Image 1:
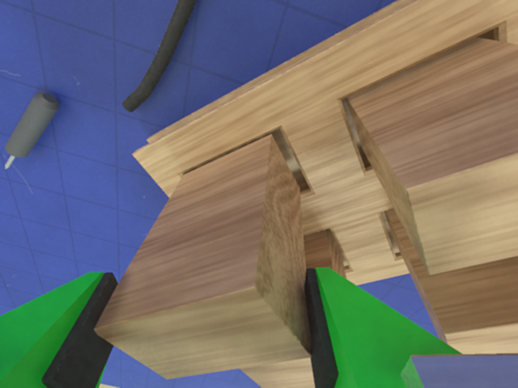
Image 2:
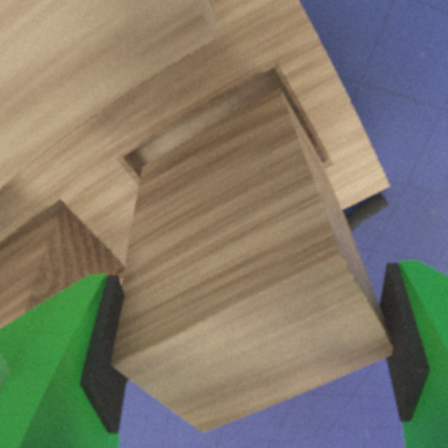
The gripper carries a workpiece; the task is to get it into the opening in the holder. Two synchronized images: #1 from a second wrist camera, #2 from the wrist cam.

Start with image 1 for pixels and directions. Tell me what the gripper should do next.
Shift the workpiece 2.3 mm right. Then guide it straight in.

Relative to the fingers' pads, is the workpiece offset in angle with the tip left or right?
right

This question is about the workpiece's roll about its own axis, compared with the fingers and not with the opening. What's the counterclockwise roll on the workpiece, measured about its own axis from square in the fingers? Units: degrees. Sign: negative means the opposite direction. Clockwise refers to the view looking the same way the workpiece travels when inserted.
+27
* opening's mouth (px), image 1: [246, 184]
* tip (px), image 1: [241, 181]
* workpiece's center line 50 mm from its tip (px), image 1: [215, 284]
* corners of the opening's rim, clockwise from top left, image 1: [181, 175], [279, 129], [311, 192], [221, 225]
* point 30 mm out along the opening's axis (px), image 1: [235, 234]
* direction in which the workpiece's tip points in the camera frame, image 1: [0.08, -0.58, 0.81]
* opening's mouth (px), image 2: [226, 159]
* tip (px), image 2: [234, 164]
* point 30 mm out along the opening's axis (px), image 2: [232, 225]
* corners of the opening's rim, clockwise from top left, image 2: [121, 159], [274, 68], [328, 162], [187, 237]
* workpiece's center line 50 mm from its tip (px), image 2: [250, 297]
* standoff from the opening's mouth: 0.5 mm
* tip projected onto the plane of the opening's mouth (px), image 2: [234, 164]
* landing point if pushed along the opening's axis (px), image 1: [241, 180]
